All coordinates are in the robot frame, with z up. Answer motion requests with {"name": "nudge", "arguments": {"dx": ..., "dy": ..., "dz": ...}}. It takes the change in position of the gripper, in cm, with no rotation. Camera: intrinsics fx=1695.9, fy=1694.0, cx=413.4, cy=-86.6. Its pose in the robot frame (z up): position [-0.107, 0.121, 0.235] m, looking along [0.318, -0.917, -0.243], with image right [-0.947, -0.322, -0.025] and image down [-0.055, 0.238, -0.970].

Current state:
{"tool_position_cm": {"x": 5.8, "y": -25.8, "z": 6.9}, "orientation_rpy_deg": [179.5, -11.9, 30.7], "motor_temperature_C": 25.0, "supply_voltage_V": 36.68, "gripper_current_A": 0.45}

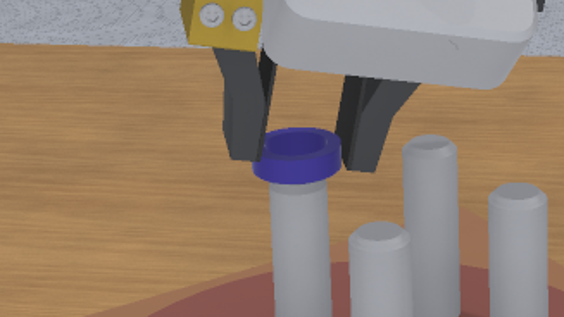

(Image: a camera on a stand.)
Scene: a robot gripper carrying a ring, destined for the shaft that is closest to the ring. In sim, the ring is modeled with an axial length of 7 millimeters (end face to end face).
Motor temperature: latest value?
25.0 C

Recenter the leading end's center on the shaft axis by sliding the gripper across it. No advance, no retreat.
{"name": "nudge", "arguments": {"dx": 0.0, "dy": 0.0, "dz": 0.0}}
